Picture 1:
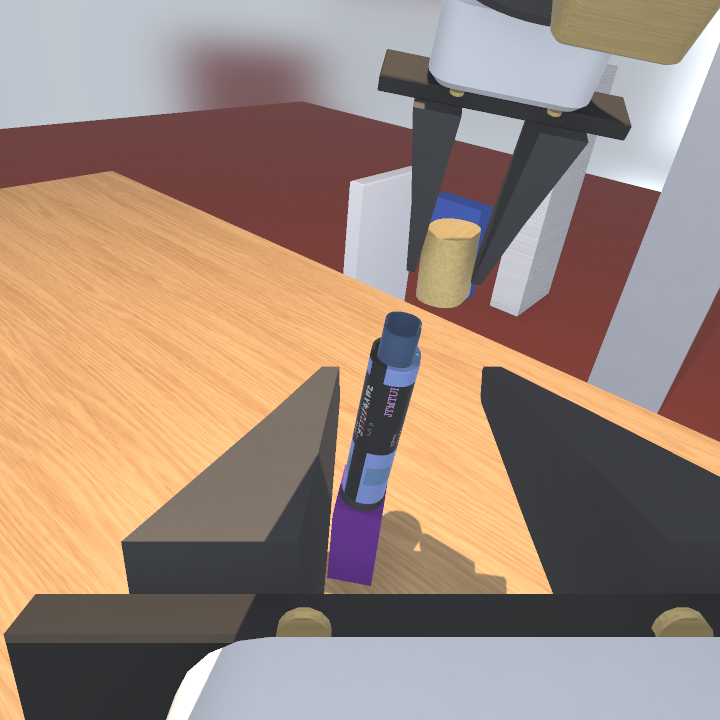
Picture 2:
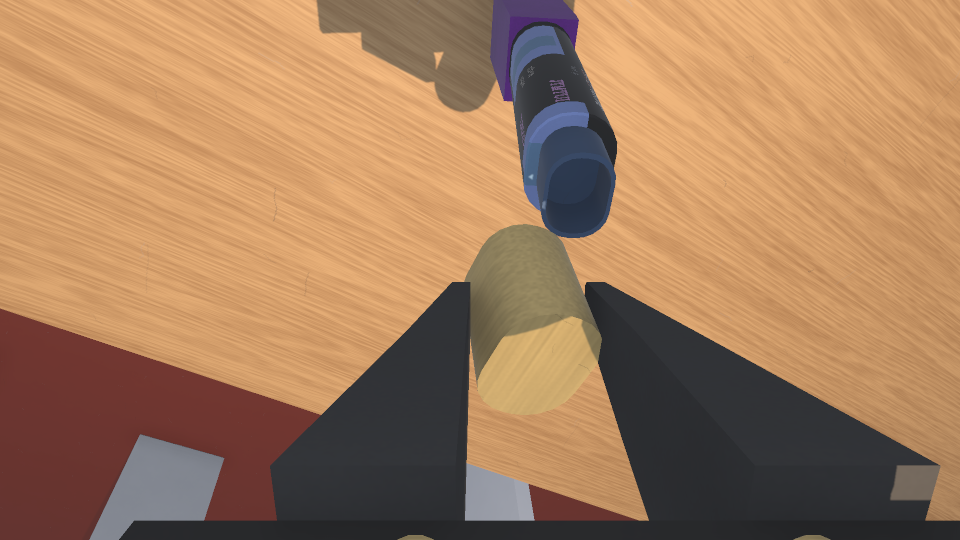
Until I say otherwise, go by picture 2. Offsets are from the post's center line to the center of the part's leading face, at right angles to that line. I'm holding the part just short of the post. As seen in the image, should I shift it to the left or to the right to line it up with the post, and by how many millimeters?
To the right, 20 mm
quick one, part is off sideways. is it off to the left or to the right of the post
to the left
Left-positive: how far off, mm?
20 mm
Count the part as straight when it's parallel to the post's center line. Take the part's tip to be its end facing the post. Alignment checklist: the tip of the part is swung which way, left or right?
left
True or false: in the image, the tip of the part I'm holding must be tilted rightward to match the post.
True
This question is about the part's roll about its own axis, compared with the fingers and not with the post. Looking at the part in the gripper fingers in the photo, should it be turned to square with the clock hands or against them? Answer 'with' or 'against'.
against
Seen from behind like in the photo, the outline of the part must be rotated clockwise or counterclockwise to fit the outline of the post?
counterclockwise
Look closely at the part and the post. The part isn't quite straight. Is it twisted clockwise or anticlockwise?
clockwise
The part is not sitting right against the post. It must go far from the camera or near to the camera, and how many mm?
Near to the camera, by 11 mm.
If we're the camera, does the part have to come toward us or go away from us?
toward us
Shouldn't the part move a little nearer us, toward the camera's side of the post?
Yes
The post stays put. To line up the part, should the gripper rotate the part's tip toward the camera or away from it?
Rotate the tip 2° away from the camera.
